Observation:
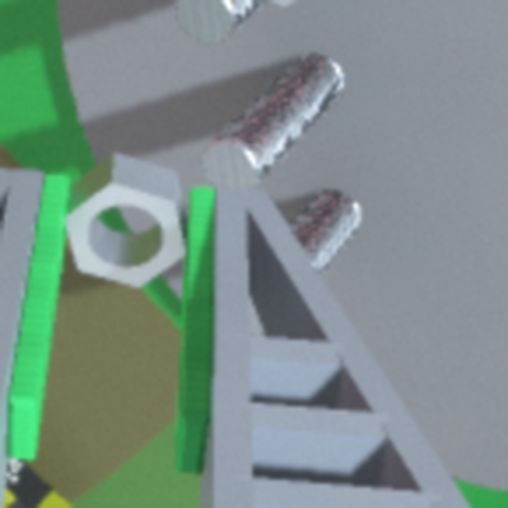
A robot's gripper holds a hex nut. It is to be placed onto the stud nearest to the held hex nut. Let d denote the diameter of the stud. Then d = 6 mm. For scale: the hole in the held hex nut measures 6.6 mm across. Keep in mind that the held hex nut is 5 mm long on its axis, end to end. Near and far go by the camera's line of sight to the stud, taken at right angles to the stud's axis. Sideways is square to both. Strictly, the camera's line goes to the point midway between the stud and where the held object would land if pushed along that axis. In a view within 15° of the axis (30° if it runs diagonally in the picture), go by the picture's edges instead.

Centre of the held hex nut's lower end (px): (128, 203)
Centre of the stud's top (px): (229, 168)
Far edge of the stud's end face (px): (211, 185)
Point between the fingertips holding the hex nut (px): (127, 207)
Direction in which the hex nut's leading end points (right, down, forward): [0.06, -0.58, 0.81]
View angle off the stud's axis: 37 degrees
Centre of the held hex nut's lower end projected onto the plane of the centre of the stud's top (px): (194, 139)
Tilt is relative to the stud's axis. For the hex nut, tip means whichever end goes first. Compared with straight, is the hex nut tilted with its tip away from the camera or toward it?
It's tilted with its tip away from the camera.
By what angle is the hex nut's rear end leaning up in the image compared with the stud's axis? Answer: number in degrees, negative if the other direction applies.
-22
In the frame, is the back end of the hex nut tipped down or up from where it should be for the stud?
down
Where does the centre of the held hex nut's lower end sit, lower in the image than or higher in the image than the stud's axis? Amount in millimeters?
4.2 mm higher
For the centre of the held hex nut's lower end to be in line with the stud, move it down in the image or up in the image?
Down
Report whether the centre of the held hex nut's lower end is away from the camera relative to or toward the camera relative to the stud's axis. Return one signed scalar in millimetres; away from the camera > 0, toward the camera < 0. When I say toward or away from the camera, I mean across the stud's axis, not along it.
0.5
